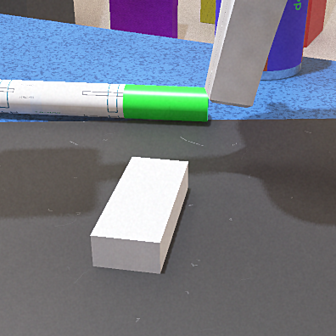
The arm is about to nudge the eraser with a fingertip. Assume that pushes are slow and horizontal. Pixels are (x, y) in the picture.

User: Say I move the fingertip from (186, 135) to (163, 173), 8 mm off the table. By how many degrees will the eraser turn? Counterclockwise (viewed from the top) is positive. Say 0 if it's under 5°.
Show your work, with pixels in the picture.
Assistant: In the picture, it goes mostly down.
The center of mass is at (144, 209). Projected to the push's height, it's at (144, 204).
The push's line passes through the center of mass.
Pushing down, through the center of mass, slides it with almost no turn.
Answer: 0
